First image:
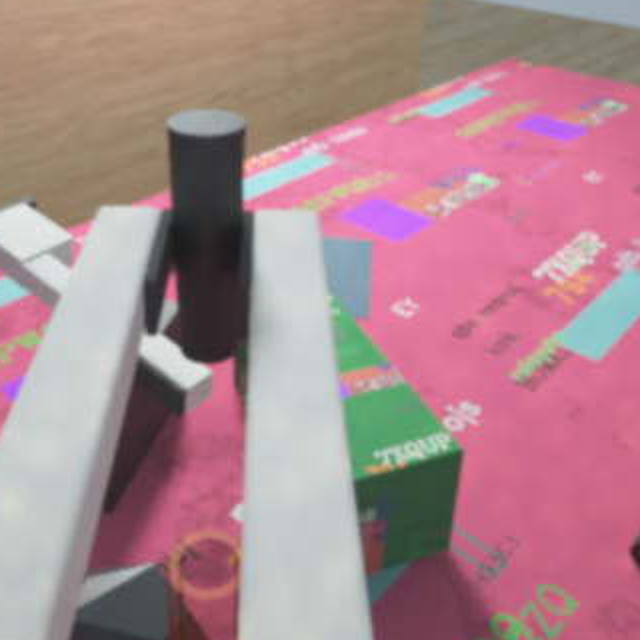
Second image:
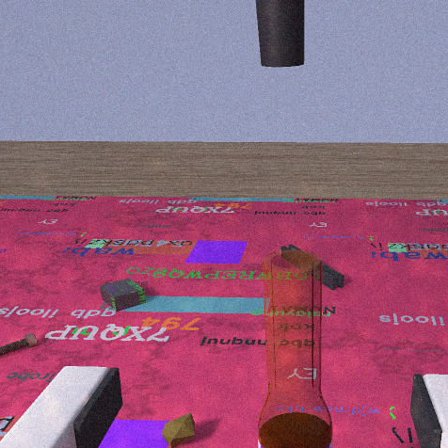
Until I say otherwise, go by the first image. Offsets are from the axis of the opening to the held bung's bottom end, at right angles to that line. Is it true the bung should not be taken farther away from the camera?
Yes
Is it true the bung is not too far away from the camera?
No
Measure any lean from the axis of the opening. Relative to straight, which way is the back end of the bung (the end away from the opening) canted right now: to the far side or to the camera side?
Far side
